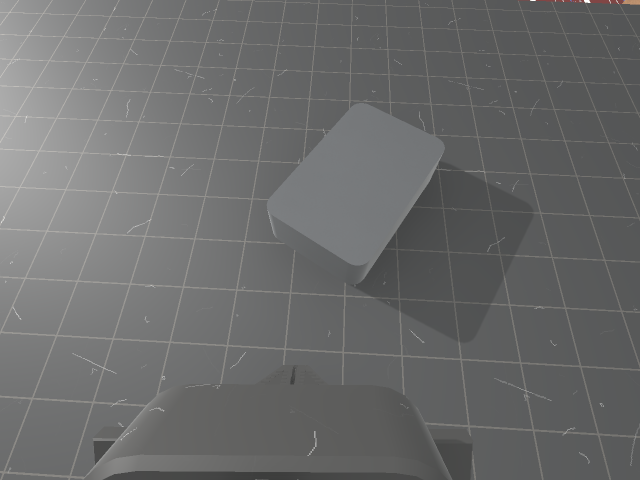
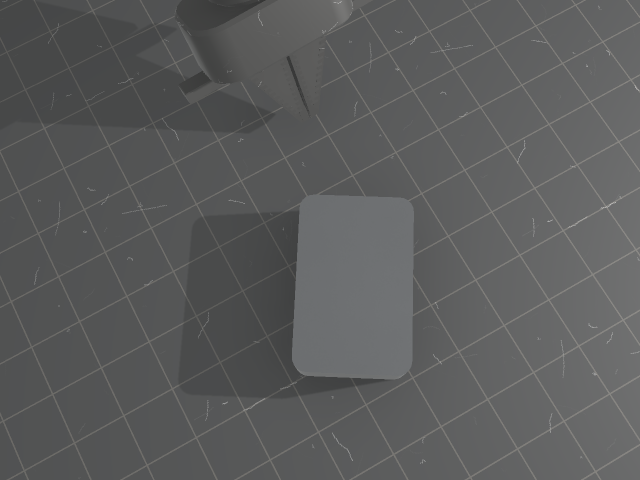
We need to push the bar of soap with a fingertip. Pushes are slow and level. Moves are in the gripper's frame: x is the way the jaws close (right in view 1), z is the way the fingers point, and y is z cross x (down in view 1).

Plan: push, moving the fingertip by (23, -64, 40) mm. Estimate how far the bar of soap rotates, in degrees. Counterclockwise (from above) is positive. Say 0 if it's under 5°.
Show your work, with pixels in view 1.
The push goes from (295, 373) to (346, 219).
In view 1, it goes mostly up.
The center of mass is at (357, 188).
The push's line passes through the center of mass.
Pushing up, through the center of mass, slides it with almost no turn.
Answer: 0
